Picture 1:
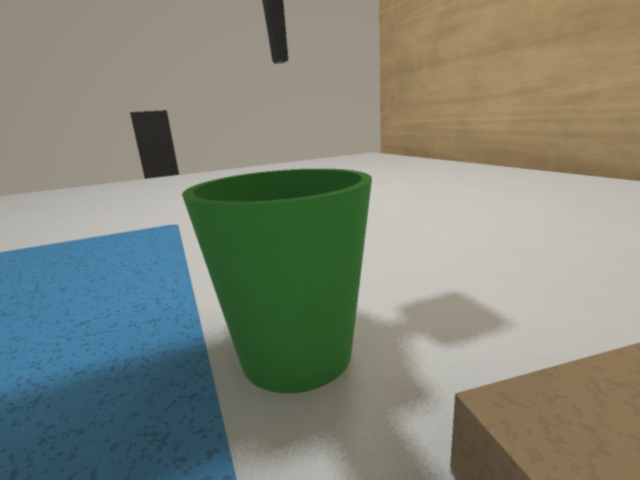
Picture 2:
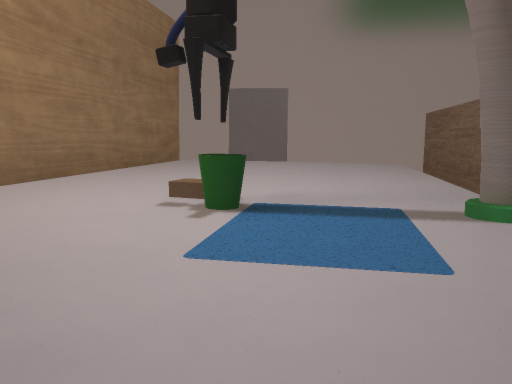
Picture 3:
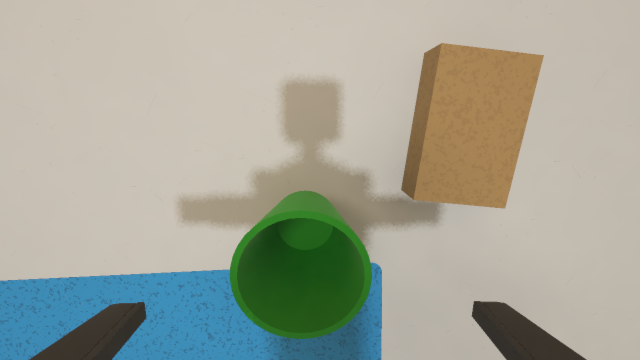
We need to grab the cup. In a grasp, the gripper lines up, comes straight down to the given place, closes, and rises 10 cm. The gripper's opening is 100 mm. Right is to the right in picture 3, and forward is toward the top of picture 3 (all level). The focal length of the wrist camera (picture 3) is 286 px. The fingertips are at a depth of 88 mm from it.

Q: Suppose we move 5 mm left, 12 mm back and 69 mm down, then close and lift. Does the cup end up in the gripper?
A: Yes

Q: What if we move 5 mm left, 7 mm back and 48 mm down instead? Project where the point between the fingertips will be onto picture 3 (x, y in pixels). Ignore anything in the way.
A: [302, 255]

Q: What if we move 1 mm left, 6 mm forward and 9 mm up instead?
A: [306, 310]
